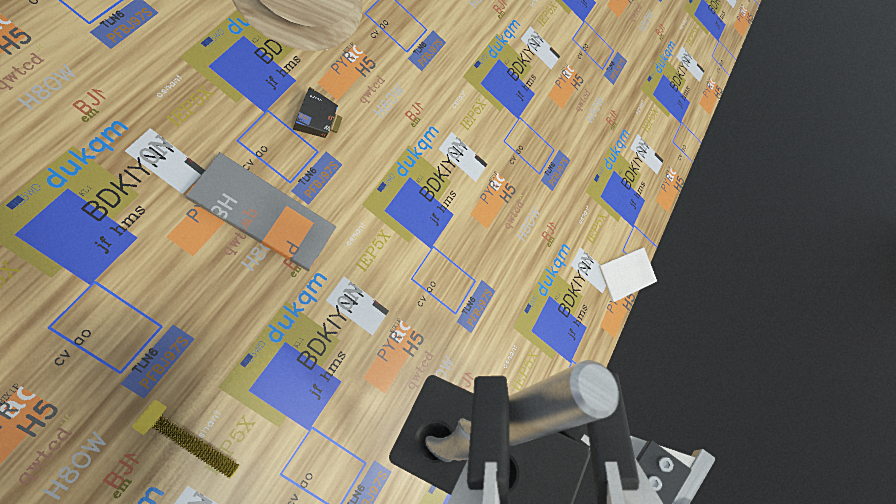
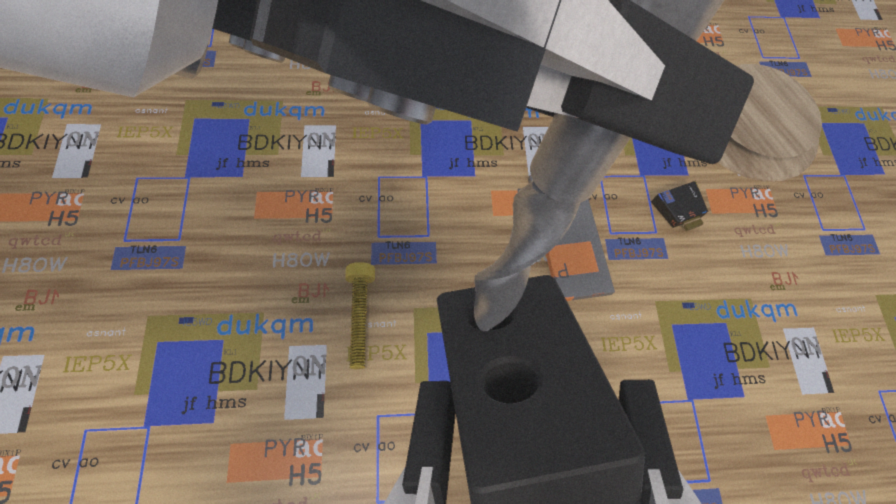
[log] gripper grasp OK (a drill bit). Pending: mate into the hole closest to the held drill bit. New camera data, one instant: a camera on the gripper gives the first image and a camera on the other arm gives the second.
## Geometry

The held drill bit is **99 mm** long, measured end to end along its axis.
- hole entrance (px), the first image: (434, 440)
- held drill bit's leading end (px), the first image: (439, 448)
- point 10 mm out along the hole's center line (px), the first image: (429, 437)
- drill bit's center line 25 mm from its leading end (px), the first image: (466, 438)
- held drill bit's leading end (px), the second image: (484, 309)
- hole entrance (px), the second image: (490, 312)
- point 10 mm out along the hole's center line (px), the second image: (486, 282)
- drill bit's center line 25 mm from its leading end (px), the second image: (512, 261)
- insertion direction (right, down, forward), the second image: [0.11, 0.86, 0.50]
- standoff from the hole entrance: 4.1 mm
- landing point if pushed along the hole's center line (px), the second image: (485, 321)
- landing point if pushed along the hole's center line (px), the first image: (441, 450)
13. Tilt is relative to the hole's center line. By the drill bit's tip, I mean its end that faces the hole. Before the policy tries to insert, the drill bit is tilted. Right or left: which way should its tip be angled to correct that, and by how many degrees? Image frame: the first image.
Right, 32 degrees
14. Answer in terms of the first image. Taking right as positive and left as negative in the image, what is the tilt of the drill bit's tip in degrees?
-32°
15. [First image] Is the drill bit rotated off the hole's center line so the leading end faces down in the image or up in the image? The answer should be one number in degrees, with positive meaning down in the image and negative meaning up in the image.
3
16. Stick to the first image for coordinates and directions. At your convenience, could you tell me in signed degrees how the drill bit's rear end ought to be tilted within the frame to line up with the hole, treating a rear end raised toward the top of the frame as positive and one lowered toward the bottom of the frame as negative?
-3°
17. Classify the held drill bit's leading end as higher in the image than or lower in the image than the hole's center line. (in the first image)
lower
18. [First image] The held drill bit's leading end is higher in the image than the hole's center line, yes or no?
no
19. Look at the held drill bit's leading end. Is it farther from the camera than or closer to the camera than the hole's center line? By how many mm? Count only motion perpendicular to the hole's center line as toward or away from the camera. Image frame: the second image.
3.9 mm closer
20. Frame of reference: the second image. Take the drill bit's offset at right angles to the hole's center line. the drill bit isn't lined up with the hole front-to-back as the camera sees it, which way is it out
forward, toward the camera
